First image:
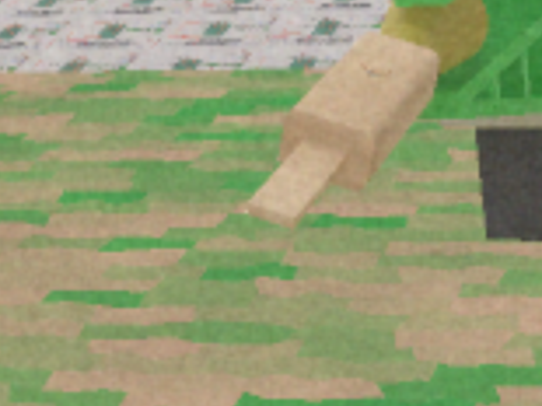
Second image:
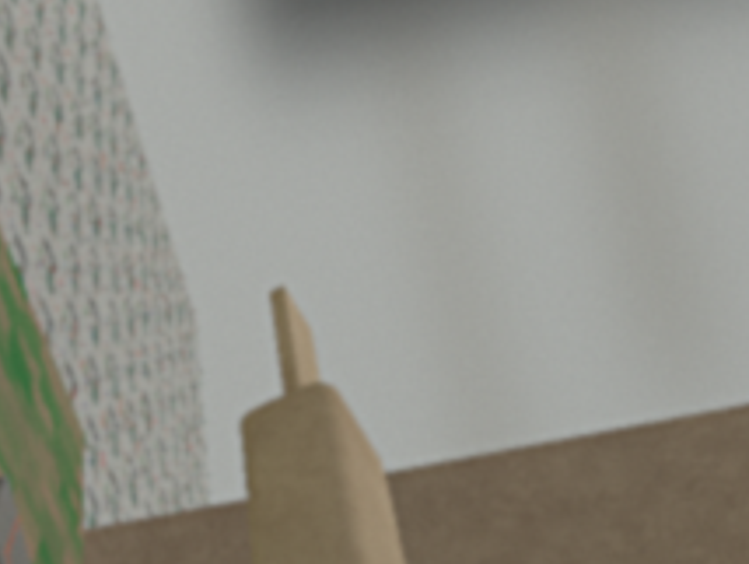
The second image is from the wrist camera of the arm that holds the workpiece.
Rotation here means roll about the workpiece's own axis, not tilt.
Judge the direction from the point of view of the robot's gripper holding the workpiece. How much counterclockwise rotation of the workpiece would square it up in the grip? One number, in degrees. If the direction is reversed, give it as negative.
-19
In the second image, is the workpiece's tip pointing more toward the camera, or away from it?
away
